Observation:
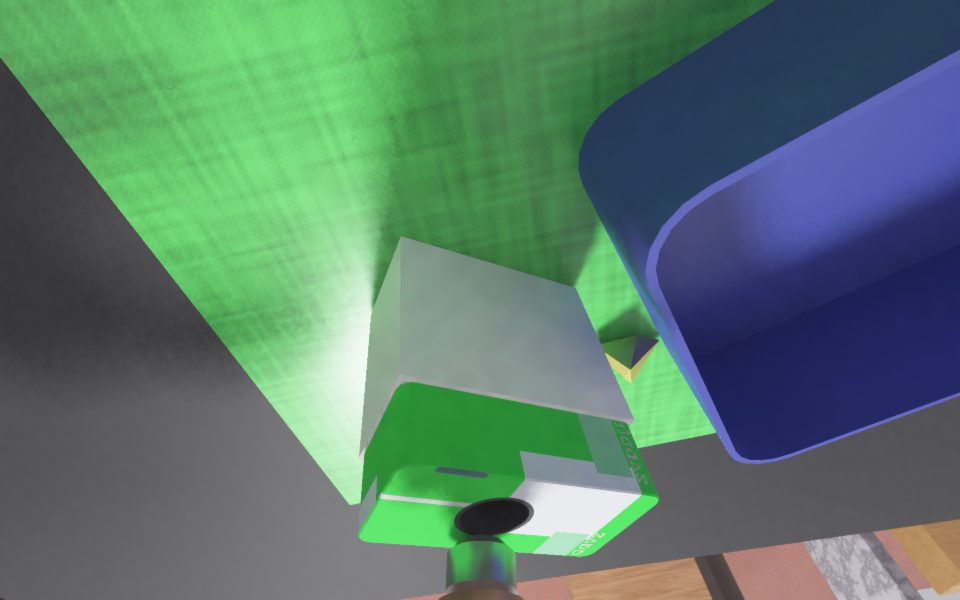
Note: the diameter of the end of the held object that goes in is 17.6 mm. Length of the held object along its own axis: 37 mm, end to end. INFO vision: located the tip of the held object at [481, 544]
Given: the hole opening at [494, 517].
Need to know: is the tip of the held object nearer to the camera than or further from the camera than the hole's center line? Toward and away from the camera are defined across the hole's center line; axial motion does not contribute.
further

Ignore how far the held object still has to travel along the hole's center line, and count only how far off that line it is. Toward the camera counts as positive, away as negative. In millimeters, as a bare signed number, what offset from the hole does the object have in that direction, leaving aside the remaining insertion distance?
-11

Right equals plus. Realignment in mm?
4 mm

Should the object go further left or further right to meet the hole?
right

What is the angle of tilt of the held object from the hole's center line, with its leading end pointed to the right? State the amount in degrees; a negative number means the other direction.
7

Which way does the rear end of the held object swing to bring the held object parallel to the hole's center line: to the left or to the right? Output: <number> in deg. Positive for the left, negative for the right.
-7

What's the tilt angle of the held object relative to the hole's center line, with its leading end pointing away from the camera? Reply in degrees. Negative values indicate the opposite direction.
1

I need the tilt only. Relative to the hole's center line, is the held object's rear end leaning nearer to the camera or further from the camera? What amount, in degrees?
nearer, 1 degree

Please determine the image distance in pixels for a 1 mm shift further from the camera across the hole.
1.8

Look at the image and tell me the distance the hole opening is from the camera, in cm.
12.9 cm

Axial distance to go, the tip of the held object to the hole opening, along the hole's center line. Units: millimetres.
2 mm

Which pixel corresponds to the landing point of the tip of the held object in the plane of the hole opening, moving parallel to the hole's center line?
[480, 537]
